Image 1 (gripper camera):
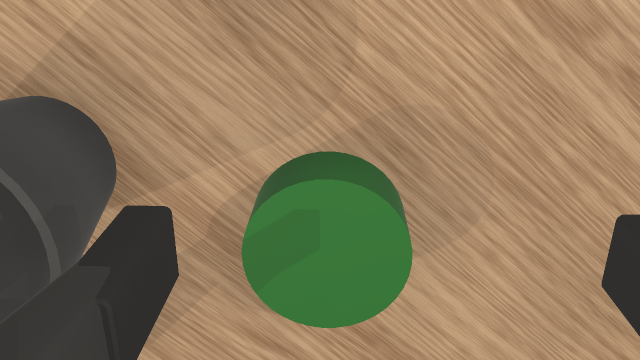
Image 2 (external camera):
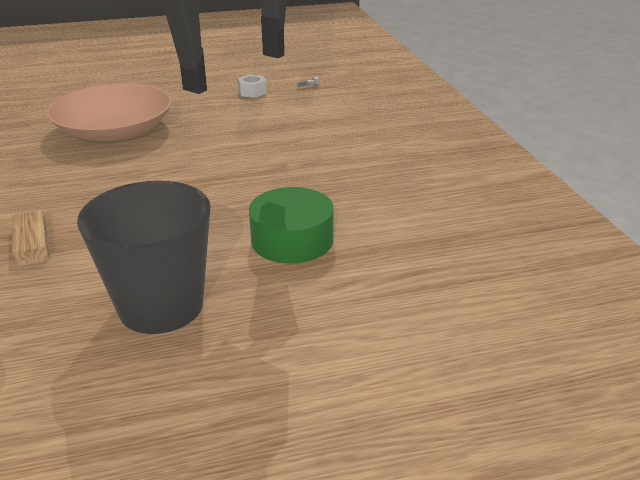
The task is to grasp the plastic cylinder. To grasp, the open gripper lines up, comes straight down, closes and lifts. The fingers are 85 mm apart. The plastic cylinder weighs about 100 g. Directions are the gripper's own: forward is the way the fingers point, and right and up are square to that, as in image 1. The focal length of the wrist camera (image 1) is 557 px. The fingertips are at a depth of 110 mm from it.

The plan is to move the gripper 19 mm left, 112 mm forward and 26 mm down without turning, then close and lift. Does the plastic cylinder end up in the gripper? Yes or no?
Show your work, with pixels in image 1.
Open fingertips: [212, 163] and [422, 166]
Their height above the table: 15 mm
Way in: clear.
The fingers overlap it by 16 mm from their tips.
They meet a corner or a slope.
That's too steep for friction to hold.
Answer: No

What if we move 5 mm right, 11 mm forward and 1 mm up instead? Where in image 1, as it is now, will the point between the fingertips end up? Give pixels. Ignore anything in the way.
[409, 216]

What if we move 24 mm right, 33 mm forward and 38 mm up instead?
[492, 30]

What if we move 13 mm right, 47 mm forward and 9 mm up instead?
[426, 133]

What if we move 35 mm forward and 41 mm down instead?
[372, 314]
